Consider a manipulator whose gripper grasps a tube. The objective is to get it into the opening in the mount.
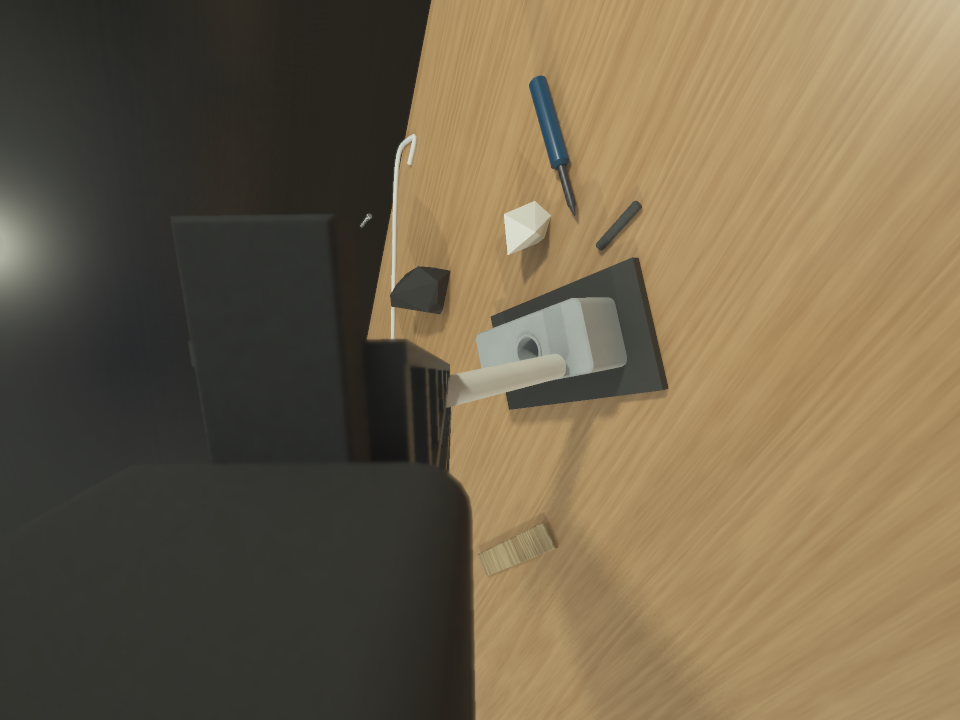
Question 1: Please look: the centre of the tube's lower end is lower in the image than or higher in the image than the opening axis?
Lower
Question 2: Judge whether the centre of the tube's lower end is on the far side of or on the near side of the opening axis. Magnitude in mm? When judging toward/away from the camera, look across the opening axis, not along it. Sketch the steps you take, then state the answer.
Leading end at (556, 366), opening at (526, 352)
Gap along the axis ≈ 3.1 mm
Pushed straight in, it lands at (560, 365)
Its miss has a component of 31.2 px to the near side
Scale that way ≈ 1.47 px/mm
Offset = 31.2 / 1.47 = 21.2 mm
=> Near side, 21.2 mm
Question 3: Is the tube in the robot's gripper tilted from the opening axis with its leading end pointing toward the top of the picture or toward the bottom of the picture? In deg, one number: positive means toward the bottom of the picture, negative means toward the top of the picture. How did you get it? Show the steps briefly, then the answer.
Leading end at (556, 366)
50 mm back along its center line: (475, 385)
If it were straight, that would be at (475, 379)
The difference has a component of 5.2 px toward the bottom of the picture
At about 2.47 px/mm, that's 5.2 / 2.47 = 2.1 mm
Its back end leans asin(2.1 / 50) = 2° that way, so its leading end points toward the top of the picture
=> -2
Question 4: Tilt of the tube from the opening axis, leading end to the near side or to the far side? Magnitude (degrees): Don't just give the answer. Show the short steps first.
If it were straight, the tube would be seen about 41° from end-on
It's seen about 42° from end-on
Its back end leans 42 - 41 = 1° to the far side, so its leading end points to the near side
=> Near side, 1°
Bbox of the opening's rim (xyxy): [516, 337, 537, 366]
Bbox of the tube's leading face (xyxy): [546, 353, 566, 378]
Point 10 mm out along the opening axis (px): (513, 353)
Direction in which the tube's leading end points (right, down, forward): [0.77, -0.14, 0.62]
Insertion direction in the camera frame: [0.77, -0.10, 0.63]
